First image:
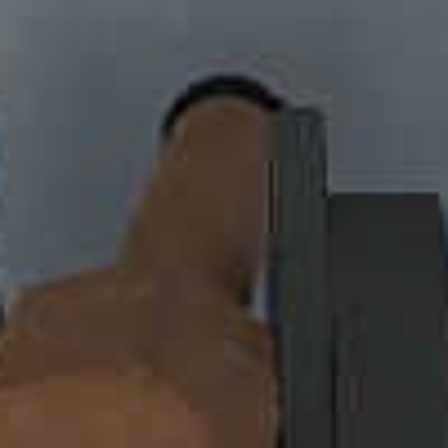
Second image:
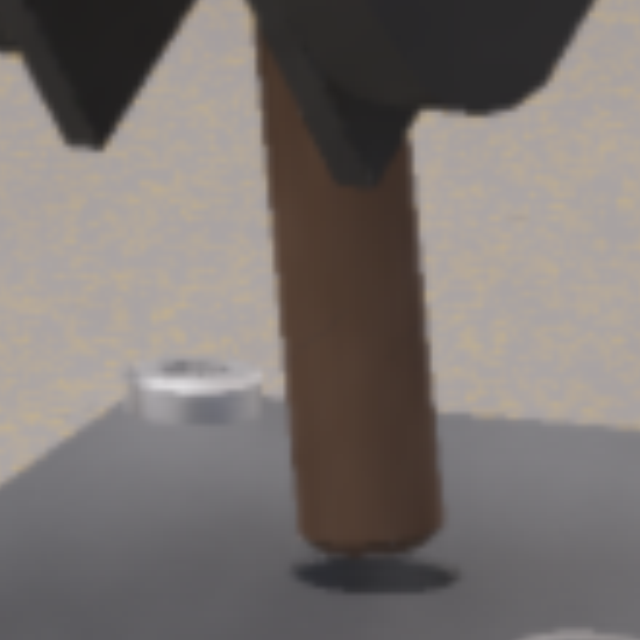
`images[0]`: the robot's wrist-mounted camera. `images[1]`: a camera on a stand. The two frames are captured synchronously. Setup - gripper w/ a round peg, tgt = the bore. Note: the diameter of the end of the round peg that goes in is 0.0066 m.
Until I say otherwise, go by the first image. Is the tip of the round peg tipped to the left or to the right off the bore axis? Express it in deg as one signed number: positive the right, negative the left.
+6
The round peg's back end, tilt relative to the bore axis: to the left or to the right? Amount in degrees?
Left, 6°
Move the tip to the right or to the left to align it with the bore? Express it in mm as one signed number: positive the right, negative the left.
0.0
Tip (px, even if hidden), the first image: [229, 152]
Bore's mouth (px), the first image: [228, 142]
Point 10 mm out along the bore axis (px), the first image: [230, 195]
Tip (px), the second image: [373, 545]
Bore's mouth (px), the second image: [375, 572]
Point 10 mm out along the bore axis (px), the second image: [377, 354]
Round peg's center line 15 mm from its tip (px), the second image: [343, 215]
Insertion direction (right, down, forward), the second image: [0.01, 0.99, 0.13]
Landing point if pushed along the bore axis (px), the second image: [372, 573]
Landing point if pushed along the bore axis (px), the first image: [228, 145]
